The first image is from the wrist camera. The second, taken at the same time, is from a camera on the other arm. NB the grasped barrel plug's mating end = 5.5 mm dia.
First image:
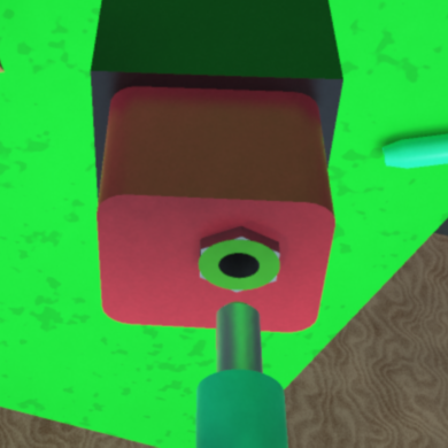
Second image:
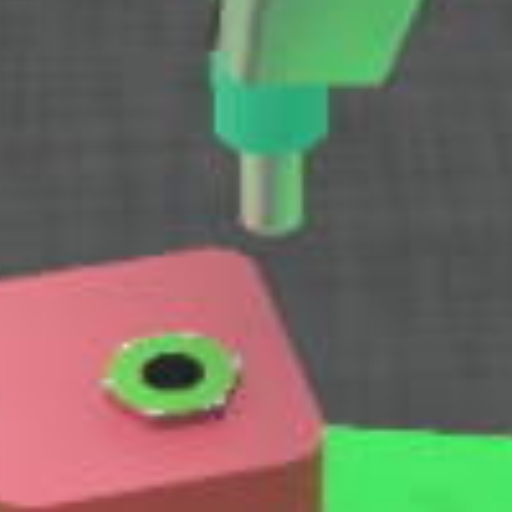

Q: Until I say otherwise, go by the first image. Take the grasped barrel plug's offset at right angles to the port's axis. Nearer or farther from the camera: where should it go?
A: farther
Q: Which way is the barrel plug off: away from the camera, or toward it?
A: toward
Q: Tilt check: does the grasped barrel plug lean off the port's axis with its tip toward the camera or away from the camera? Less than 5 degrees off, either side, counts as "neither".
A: neither
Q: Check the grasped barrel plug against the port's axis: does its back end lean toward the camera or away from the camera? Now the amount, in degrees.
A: 0 degrees
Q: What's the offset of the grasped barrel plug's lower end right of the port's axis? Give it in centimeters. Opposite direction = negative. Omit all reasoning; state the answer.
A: 0.0
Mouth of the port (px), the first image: [239, 265]
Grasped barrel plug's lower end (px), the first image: [237, 310]
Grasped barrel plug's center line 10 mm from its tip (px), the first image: [239, 385]
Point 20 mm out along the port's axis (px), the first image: [243, 396]
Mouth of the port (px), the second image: [172, 372]
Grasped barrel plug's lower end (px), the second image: [271, 223]
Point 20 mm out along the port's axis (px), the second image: [167, 196]
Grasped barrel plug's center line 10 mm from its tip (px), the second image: [271, 133]
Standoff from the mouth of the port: 1.4 cm
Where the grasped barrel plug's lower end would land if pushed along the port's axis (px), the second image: [273, 347]
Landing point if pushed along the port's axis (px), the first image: [234, 220]
